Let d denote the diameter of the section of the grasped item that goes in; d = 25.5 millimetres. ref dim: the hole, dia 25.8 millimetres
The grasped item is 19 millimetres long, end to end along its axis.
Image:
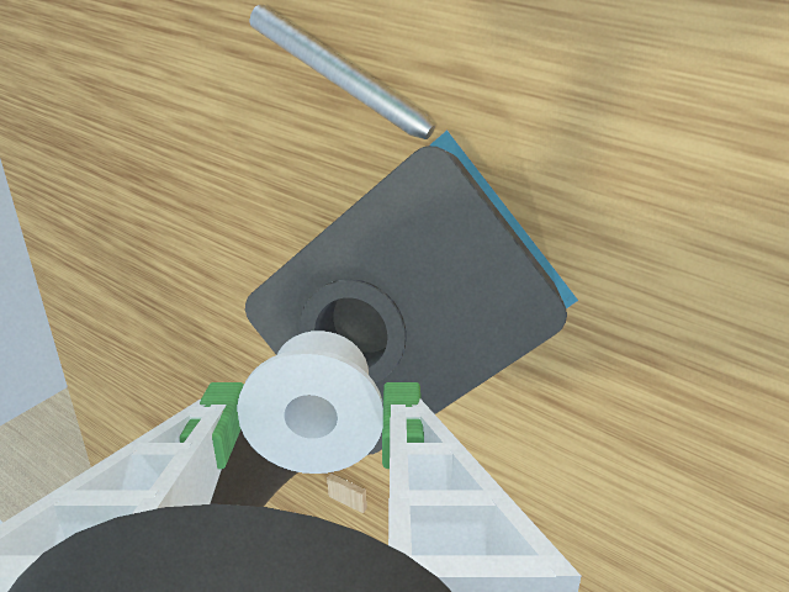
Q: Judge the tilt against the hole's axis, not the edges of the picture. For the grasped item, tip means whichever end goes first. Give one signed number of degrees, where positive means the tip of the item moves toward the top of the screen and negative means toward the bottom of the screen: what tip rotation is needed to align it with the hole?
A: -11.8
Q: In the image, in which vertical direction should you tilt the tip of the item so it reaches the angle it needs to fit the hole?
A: Down
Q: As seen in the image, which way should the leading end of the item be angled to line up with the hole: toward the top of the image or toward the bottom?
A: bottom
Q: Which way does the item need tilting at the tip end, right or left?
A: Right
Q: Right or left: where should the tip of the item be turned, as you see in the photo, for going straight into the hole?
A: right
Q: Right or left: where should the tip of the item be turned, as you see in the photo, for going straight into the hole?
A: right
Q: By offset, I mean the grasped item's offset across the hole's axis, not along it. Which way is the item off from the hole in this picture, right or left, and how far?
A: Right, 3.0 mm
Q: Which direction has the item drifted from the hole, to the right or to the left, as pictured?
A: It has drifted to the right.
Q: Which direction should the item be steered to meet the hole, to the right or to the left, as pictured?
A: It should be steered to the left.
